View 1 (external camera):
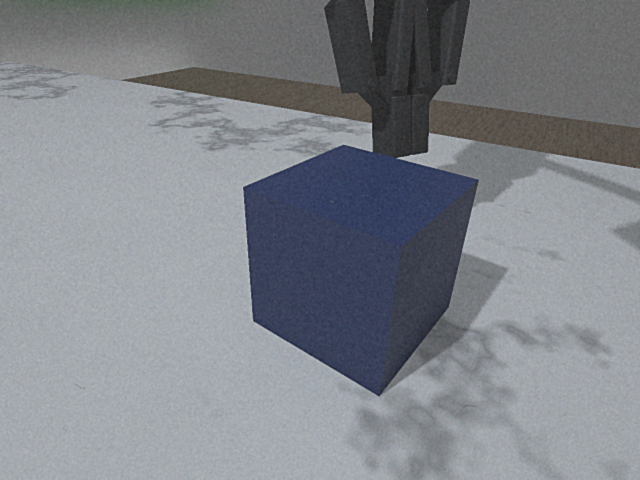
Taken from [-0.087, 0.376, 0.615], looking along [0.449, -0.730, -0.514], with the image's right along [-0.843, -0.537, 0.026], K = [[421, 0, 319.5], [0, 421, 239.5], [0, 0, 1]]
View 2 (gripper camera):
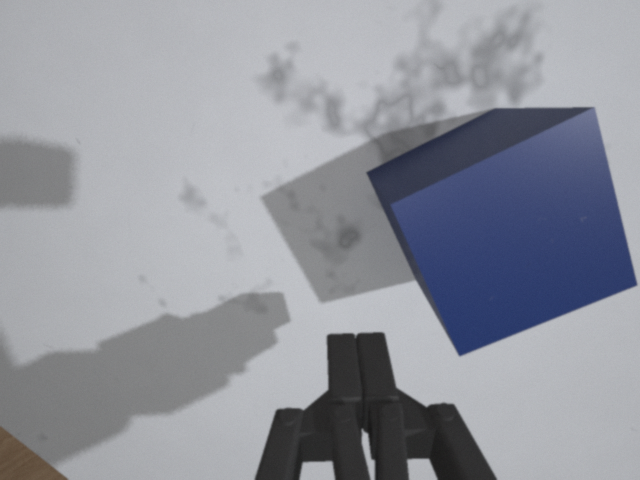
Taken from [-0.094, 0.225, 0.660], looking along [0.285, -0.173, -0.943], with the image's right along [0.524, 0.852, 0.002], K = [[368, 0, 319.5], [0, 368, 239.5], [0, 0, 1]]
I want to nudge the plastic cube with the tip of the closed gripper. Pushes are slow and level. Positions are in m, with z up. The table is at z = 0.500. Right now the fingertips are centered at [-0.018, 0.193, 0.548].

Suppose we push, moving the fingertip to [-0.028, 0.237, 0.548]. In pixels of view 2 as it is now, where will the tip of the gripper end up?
[455, 269]

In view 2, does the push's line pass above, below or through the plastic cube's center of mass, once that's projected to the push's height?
Through it

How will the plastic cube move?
It slides along with almost no turn.

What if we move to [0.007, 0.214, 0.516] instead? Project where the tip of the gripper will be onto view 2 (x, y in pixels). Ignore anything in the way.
[415, 325]

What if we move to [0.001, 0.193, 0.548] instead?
[379, 385]
